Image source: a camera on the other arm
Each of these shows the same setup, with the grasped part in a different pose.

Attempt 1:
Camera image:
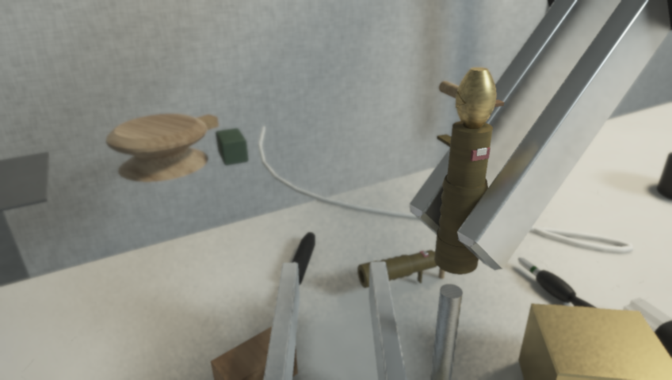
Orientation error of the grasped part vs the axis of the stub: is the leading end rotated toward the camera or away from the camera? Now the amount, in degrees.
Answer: 0°
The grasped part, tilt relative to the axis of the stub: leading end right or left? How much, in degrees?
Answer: 0°
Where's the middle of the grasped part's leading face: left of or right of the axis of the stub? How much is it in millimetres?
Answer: right, 0.3 mm
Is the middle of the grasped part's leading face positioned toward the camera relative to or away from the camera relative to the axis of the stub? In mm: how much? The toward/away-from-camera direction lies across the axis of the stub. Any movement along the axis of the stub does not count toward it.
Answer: toward, 1.5 mm
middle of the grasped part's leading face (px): (455, 262)
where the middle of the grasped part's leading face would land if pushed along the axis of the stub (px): (451, 294)
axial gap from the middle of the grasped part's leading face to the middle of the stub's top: 10.8 mm

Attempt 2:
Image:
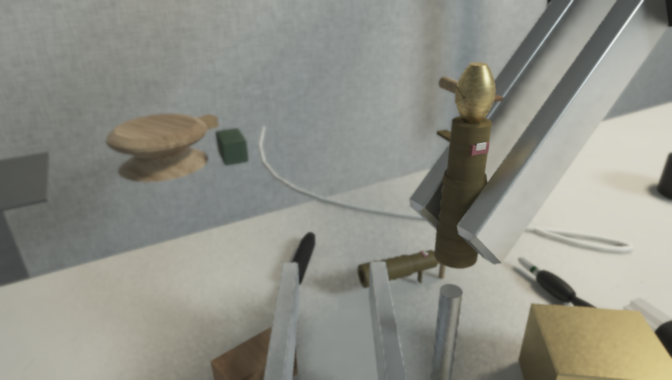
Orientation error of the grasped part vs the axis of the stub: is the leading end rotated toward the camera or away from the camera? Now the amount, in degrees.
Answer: 0°
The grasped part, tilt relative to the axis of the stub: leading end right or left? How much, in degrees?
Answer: 0°
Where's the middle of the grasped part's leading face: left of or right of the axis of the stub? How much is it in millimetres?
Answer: 0.0 mm
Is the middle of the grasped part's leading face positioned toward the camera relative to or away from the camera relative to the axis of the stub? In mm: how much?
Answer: 0.0 mm
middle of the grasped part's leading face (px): (455, 256)
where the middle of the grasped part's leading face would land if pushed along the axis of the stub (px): (451, 290)
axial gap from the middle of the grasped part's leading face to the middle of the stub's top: 11.5 mm

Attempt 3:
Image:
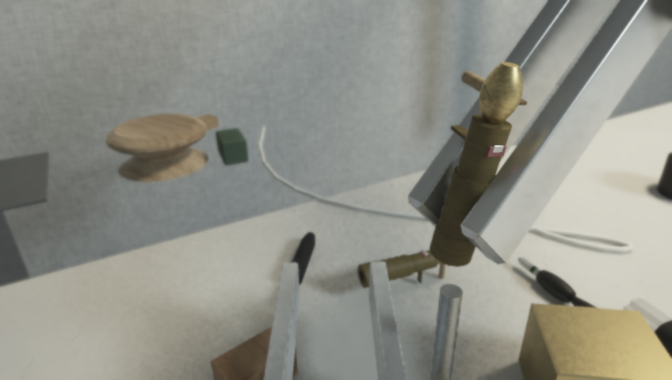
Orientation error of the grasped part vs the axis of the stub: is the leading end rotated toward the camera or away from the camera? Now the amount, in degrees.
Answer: away, 1°
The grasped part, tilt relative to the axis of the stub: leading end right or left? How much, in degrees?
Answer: left, 9°
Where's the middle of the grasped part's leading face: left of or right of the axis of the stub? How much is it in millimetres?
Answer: left, 1.4 mm
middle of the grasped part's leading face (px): (450, 253)
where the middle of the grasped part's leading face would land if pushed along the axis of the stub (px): (445, 290)
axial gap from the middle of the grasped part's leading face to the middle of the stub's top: 12.5 mm

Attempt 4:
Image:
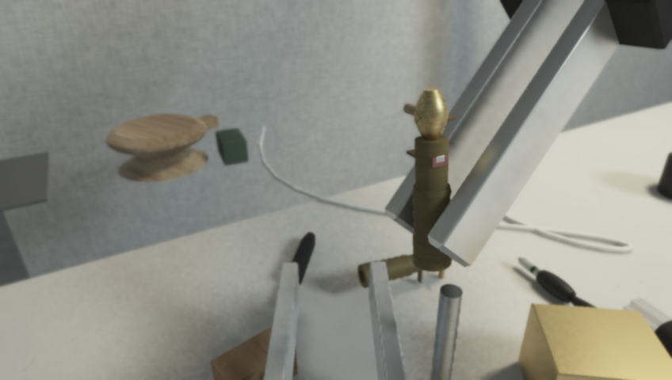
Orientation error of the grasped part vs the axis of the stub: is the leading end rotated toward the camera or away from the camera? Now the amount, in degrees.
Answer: toward, 5°
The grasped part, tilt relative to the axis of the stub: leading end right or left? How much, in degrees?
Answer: right, 5°
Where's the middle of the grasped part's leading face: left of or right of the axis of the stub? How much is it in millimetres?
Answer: left, 6.1 mm
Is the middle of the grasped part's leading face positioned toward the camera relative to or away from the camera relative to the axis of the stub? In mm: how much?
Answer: away, 8.4 mm
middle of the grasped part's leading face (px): (432, 262)
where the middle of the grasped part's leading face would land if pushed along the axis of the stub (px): (431, 269)
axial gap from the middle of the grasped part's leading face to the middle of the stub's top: 2.7 mm

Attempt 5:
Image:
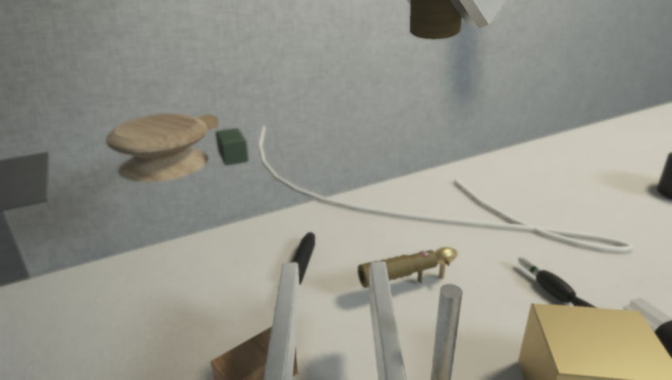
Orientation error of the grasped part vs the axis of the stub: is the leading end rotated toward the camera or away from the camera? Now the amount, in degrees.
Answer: away, 11°
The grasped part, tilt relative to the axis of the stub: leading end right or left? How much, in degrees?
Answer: 0°
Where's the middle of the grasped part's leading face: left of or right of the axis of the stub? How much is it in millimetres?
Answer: left, 10.0 mm
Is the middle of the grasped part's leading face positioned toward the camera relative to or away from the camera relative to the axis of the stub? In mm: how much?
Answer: away, 4.4 mm
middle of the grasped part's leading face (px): (434, 31)
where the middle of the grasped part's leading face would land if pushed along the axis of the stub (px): (416, 276)
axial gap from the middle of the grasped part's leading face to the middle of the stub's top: 68.0 mm

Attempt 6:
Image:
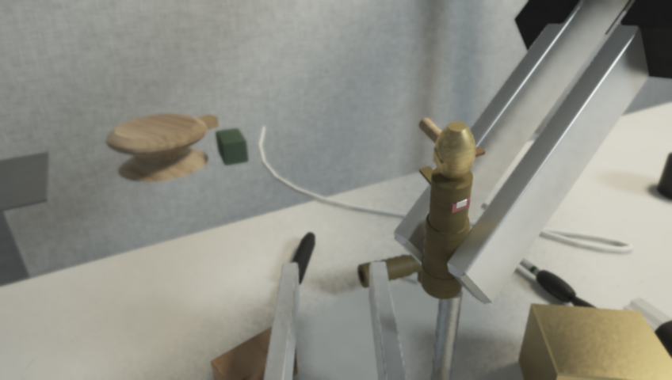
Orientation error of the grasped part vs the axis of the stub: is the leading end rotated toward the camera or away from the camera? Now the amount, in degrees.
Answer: away, 14°
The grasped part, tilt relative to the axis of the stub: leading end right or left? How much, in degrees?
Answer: 0°
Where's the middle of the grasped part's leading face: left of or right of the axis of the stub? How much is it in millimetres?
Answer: left, 2.8 mm
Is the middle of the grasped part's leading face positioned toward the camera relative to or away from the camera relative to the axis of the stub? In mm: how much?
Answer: toward, 1.8 mm
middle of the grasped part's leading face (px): (441, 282)
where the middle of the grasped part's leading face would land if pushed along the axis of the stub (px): (440, 293)
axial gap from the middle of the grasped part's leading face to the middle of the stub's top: 3.6 mm

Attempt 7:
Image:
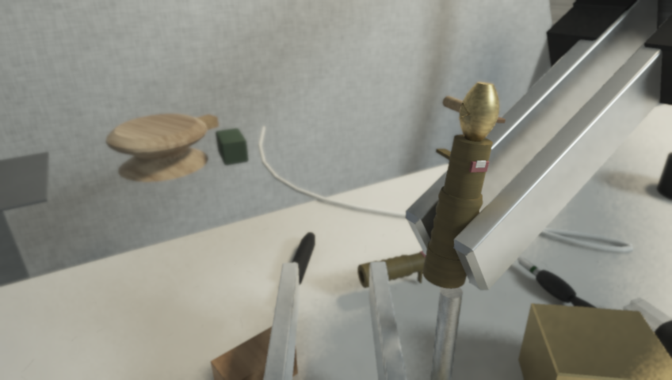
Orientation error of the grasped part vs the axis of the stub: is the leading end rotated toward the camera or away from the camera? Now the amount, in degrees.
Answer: toward, 7°
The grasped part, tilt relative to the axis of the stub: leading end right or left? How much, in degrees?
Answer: left, 5°
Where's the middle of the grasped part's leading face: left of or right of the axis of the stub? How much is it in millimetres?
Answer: left, 2.4 mm
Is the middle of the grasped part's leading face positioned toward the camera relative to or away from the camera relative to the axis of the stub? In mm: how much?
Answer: toward, 4.5 mm
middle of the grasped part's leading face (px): (443, 277)
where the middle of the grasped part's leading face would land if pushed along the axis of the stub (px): (441, 299)
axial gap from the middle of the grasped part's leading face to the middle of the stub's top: 7.7 mm
